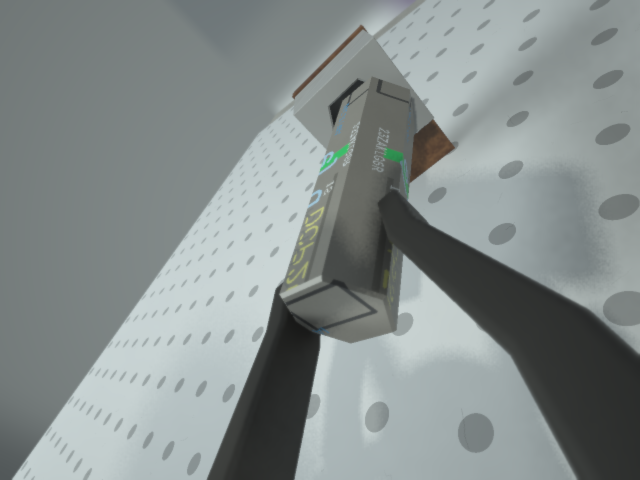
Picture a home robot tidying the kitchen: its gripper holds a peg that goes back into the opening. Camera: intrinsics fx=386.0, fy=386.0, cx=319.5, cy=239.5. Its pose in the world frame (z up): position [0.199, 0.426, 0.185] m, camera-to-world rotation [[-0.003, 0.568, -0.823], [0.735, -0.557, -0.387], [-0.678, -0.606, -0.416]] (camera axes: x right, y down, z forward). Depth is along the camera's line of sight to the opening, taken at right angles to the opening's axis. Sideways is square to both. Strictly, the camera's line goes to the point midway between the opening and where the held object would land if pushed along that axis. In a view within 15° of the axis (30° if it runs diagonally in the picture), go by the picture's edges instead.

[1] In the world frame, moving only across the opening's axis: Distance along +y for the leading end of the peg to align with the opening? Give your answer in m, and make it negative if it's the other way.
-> -0.008
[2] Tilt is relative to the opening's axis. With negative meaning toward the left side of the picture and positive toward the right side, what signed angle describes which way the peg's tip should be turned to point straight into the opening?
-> -20°
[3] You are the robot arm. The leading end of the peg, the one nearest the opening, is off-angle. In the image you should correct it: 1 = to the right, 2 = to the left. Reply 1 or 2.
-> 2
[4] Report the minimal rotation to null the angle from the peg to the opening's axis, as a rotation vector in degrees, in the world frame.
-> [0, -3, 21]
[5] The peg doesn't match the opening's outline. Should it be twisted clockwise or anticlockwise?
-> clockwise
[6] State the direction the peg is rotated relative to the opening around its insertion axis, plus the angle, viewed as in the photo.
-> counterclockwise, 2°
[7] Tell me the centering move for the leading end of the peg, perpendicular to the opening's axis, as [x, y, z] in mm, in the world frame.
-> [0.4, -8.4, 0.3]
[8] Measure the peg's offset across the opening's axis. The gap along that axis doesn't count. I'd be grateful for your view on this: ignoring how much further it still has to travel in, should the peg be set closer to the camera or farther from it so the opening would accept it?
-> farther
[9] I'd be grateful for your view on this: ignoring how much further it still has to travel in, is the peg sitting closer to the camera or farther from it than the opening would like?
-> closer
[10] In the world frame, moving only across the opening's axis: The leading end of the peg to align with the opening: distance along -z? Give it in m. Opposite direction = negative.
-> 0.000
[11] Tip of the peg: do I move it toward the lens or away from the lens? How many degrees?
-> Away from the lens, 7°
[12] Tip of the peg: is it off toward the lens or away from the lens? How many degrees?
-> Toward the lens, 7°
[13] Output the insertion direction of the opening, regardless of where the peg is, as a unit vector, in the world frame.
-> [-1.00, -0.05, 0.00]
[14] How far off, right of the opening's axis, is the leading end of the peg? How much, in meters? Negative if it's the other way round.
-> 0.008
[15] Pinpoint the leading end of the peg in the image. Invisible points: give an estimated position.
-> (379, 111)
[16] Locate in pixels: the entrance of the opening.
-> (364, 118)
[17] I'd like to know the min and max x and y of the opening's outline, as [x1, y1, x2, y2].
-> [330, 81, 397, 151]
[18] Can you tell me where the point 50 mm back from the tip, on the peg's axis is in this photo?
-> (367, 170)
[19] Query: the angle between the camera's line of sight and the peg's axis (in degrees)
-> 31 degrees
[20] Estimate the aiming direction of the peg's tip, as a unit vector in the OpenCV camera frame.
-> [0.20, -0.74, 0.64]
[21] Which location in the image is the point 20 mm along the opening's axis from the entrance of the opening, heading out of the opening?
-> (369, 128)
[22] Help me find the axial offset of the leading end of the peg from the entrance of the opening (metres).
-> 0.008 m
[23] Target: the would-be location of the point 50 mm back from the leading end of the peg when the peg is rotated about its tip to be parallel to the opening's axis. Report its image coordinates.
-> (397, 142)
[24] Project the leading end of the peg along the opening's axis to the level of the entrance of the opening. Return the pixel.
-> (376, 107)
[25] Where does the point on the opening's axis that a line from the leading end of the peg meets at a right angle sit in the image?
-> (366, 122)
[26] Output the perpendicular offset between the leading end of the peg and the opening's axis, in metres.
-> 0.008 m
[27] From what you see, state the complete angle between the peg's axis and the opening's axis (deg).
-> 21 degrees
